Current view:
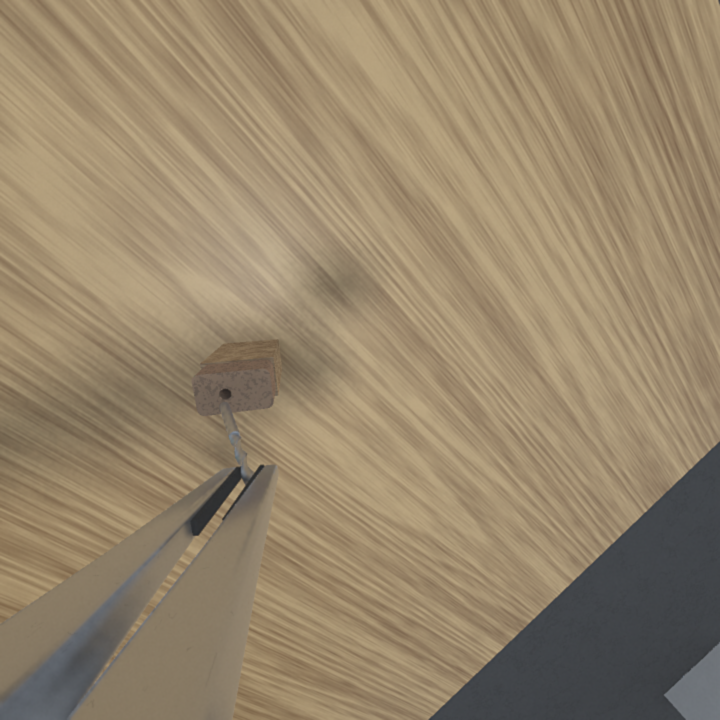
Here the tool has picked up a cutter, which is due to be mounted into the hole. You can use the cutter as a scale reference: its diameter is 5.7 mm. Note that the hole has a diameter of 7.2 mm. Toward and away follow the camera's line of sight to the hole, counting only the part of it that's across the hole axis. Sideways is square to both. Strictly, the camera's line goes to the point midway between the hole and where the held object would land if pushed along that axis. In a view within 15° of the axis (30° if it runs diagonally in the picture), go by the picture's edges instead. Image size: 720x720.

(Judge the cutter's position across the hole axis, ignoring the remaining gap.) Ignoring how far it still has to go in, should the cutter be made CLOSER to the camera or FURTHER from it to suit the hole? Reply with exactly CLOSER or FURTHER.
CLOSER
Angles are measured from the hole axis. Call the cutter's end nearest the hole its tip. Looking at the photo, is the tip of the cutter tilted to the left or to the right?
To the left.
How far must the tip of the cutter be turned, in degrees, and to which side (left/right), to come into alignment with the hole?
22 degrees, right
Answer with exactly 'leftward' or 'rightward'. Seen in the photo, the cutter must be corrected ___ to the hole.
leftward
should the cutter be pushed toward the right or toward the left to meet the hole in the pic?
toward the left
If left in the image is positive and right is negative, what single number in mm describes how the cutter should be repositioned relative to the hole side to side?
+3 mm
